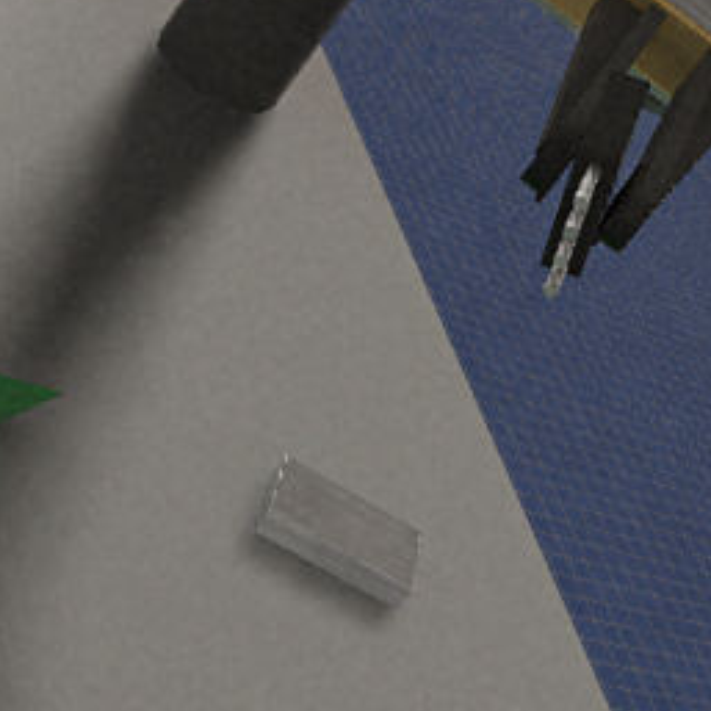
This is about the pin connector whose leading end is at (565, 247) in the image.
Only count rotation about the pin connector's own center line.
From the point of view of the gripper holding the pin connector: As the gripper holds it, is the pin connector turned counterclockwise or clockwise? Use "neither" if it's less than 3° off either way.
Clockwise

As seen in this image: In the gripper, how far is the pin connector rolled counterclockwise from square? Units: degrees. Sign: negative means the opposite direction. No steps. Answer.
17

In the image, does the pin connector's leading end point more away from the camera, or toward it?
Toward

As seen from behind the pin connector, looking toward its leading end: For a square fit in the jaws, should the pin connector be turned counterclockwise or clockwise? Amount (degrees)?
Counterclockwise, 17°
